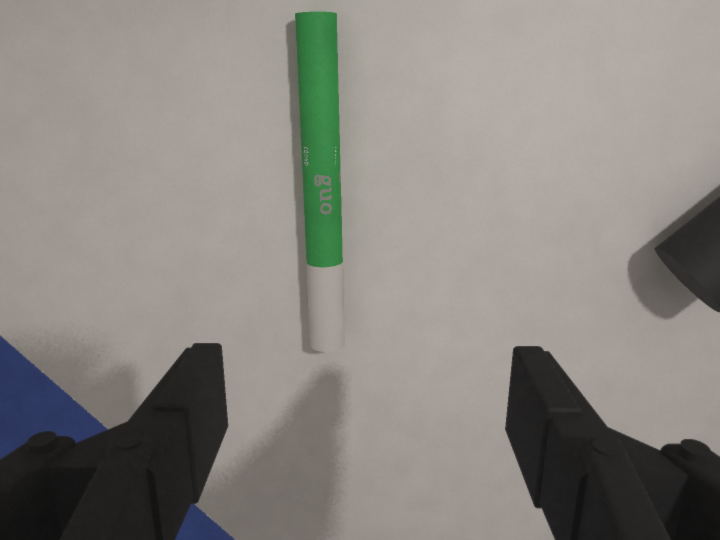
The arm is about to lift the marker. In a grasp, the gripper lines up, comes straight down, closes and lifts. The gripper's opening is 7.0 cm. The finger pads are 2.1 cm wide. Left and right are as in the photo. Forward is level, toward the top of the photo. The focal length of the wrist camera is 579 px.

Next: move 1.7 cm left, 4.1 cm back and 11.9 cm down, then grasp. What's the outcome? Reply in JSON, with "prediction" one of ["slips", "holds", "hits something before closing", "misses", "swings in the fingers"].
{"prediction": "holds"}
